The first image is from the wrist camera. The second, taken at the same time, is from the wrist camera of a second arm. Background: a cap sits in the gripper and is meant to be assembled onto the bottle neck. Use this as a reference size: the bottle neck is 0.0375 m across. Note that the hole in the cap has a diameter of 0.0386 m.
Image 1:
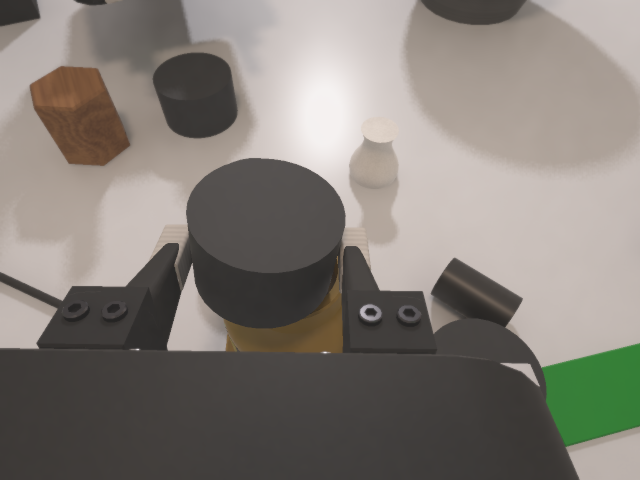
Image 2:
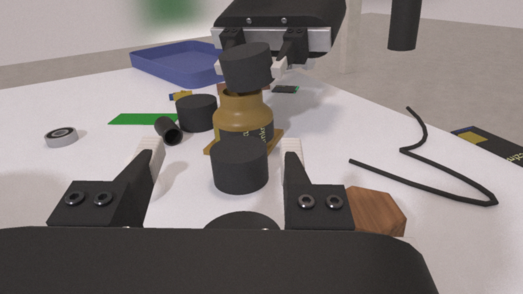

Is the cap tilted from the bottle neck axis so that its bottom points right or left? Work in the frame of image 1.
Left

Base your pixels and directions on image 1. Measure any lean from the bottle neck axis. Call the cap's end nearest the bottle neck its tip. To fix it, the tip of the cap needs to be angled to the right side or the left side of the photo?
It needs to be angled to the right side.

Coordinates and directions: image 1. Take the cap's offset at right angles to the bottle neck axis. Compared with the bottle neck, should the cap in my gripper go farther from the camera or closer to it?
It should go farther from the camera.

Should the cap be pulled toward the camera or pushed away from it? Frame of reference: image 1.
pushed

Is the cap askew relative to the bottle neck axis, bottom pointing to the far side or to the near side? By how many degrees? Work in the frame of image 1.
Near side, 5°

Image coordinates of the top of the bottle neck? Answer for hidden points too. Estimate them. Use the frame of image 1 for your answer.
(292, 267)

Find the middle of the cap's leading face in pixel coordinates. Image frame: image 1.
(263, 269)

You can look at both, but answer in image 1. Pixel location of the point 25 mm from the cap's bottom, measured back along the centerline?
(267, 214)

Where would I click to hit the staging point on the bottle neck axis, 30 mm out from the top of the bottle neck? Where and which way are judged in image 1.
(288, 212)

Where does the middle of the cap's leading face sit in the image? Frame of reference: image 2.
(251, 81)

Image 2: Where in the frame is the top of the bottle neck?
(240, 90)

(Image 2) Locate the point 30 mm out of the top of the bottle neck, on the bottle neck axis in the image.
(237, 54)

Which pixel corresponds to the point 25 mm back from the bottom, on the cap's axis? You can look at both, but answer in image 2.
(244, 53)

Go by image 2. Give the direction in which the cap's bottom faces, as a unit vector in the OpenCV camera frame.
[0.21, 0.83, 0.52]

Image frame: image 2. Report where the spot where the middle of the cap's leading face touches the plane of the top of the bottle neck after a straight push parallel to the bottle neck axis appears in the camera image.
(251, 89)

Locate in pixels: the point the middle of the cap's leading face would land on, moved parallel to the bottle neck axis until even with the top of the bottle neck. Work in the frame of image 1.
(265, 279)
